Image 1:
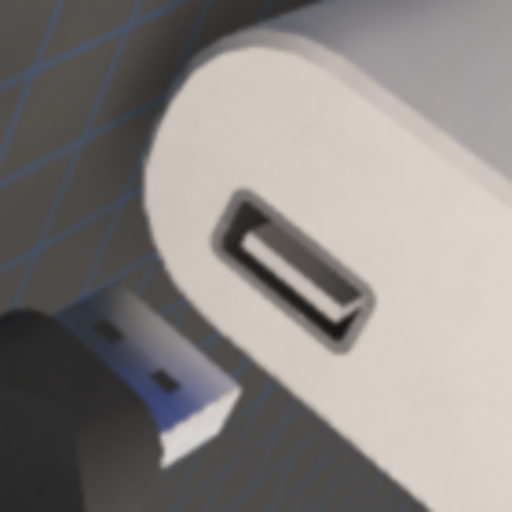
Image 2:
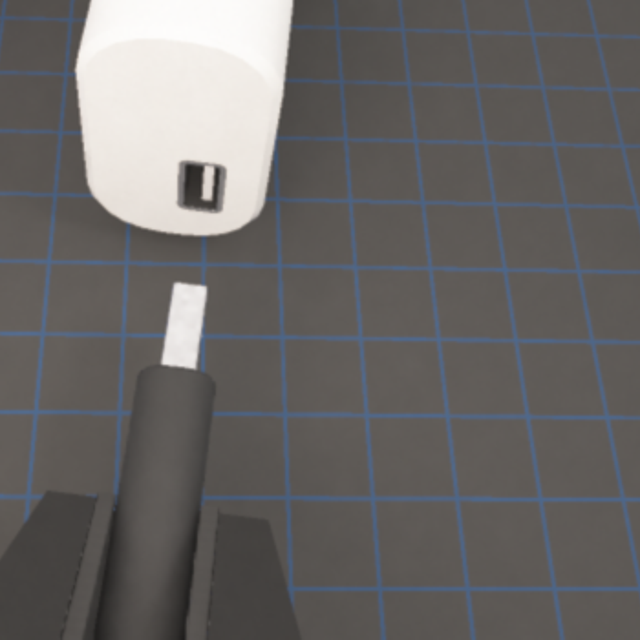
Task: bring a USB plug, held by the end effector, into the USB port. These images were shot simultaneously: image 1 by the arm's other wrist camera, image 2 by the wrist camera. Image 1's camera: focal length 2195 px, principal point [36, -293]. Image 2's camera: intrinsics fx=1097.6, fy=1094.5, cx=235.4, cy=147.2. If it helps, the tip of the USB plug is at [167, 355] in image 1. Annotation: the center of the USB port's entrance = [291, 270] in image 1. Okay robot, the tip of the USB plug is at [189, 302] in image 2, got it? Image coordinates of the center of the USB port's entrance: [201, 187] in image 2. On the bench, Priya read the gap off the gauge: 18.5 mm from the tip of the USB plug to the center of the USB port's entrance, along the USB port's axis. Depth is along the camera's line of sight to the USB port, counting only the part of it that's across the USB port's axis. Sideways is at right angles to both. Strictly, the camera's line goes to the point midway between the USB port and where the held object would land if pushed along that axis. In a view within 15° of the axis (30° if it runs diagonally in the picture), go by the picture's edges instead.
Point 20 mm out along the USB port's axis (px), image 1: [154, 347]
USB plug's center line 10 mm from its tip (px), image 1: [89, 400]
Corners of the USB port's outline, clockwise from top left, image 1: [243, 196], [367, 296], [339, 346], [218, 245]
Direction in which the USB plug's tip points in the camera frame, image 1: [0.59, -0.07, 0.81]
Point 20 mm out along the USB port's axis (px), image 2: [182, 313]
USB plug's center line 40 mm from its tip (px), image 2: [143, 614]
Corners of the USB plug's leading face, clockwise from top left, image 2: [173, 281], [207, 285], [203, 321], [172, 317]
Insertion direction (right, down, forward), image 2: [0.11, -0.84, 0.53]
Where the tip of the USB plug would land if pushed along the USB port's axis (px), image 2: [206, 185]
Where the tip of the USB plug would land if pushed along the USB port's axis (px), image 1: [294, 283]

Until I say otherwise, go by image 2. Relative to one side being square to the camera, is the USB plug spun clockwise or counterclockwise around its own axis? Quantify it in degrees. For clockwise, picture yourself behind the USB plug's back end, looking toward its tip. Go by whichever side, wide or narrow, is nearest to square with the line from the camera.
Counterclockwise, 1°

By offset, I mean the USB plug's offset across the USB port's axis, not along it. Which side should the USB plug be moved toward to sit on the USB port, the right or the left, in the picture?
left

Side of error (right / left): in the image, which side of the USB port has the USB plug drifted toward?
Right

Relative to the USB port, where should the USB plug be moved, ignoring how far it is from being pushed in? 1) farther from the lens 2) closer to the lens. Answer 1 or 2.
1

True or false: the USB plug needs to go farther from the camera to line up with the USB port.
True

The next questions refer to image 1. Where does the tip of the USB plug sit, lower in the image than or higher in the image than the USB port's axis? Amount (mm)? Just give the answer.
Lower, 0.9 mm

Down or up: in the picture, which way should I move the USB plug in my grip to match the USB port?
up
